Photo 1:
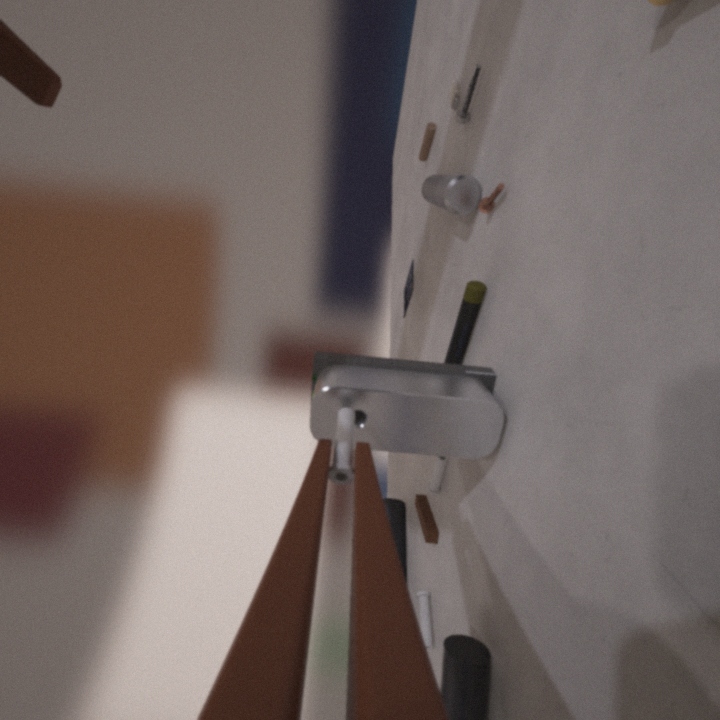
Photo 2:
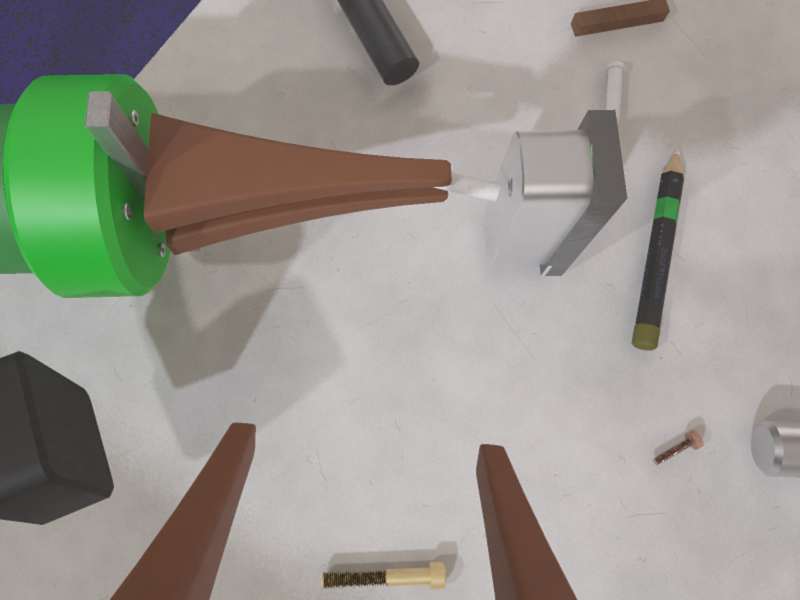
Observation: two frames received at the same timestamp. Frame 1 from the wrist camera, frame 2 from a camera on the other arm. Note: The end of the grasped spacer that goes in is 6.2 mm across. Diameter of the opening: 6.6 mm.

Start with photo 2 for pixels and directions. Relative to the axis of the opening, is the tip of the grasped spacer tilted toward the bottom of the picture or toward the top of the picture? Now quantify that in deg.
Down, 14°

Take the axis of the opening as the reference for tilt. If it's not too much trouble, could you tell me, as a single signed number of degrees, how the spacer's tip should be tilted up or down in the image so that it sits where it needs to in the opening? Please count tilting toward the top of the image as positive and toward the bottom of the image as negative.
+14°

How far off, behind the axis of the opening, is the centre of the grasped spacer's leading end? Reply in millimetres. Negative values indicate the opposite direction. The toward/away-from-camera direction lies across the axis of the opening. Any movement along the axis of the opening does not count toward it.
-6.3

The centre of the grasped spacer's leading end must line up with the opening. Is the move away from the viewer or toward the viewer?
Away

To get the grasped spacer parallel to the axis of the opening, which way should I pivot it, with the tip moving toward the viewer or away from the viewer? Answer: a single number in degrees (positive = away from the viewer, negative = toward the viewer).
6

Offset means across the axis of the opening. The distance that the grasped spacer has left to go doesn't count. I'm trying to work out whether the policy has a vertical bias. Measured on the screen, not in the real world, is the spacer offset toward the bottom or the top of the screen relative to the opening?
Bottom

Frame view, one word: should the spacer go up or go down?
up
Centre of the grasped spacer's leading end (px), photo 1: (346, 413)
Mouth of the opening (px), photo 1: (358, 418)
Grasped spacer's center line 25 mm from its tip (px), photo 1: (341, 470)
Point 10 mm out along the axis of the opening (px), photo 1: (358, 432)
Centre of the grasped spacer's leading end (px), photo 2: (497, 192)
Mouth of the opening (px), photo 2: (510, 185)
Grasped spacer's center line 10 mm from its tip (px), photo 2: (467, 185)
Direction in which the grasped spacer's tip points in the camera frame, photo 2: [0.97, 0.24, -0.04]
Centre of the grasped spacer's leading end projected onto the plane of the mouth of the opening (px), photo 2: (514, 192)
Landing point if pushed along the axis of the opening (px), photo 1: (347, 406)

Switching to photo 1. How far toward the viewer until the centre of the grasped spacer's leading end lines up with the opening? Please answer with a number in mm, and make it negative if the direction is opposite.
-5.0

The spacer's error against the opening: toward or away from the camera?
Toward
